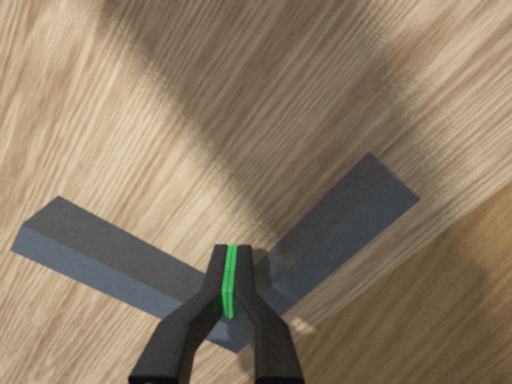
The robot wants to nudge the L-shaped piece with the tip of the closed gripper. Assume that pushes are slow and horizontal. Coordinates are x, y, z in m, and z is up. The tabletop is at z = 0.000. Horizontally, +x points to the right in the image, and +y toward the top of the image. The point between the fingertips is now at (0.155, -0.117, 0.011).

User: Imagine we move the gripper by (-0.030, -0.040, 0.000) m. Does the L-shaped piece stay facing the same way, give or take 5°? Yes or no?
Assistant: Yes
